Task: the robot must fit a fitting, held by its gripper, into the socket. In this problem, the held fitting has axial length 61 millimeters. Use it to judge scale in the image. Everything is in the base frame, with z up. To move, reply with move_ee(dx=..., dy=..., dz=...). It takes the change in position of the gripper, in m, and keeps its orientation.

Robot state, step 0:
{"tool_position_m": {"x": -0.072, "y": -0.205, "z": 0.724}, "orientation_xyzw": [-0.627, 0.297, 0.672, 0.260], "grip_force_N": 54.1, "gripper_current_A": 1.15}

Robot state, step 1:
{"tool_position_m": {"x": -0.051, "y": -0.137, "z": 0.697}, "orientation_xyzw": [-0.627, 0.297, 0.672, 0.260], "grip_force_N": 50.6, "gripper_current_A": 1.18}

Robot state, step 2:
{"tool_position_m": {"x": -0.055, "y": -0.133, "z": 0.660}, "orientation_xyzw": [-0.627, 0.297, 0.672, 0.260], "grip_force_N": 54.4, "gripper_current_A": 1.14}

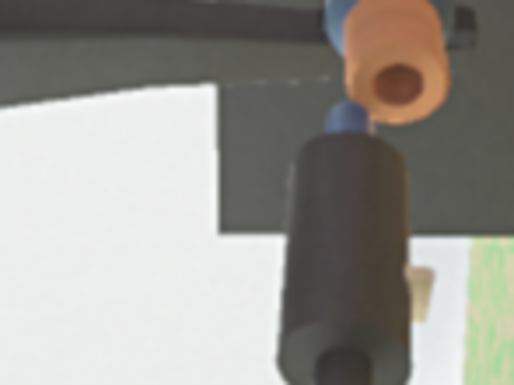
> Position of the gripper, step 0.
{"x": -0.072, "y": -0.205, "z": 0.724}
